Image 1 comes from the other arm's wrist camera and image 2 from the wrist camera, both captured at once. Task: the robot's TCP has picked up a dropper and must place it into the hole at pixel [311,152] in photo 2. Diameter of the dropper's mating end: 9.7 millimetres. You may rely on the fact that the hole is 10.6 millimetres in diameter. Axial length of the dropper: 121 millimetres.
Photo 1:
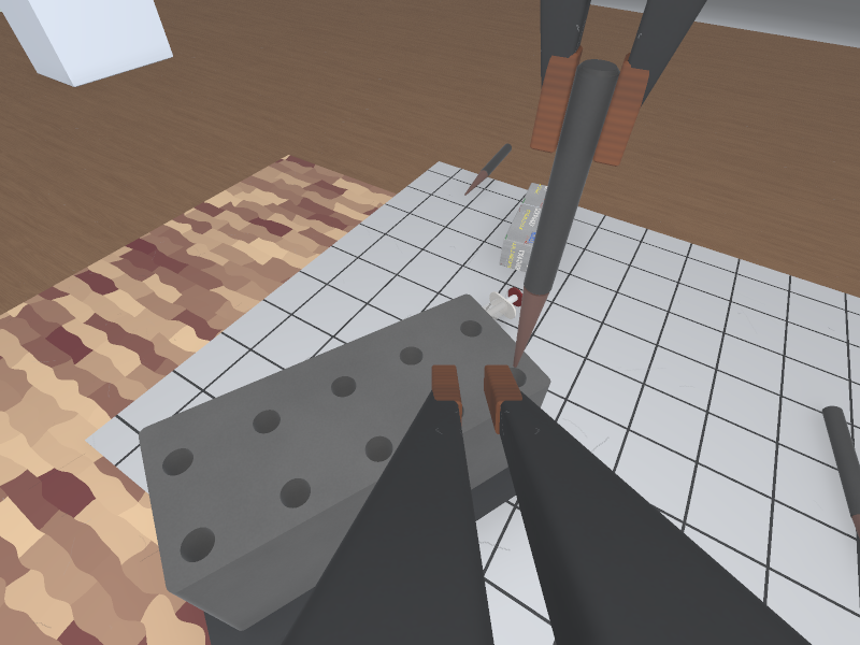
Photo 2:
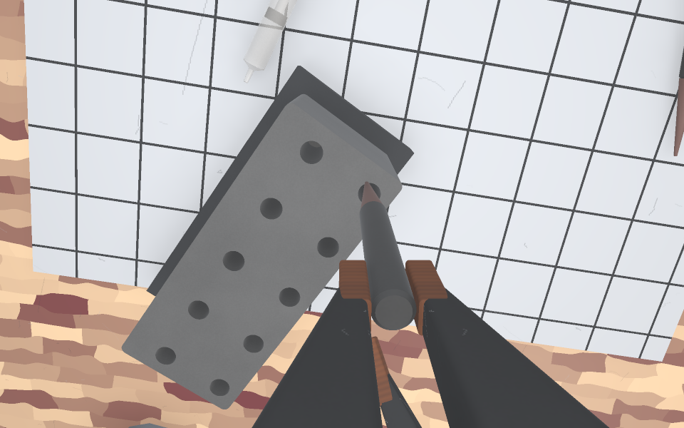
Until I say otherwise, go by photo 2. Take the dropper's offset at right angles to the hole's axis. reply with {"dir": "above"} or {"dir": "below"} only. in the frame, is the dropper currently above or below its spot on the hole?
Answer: {"dir": "below"}
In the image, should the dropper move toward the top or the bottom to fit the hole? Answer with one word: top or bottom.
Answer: top
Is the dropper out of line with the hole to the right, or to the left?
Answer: right
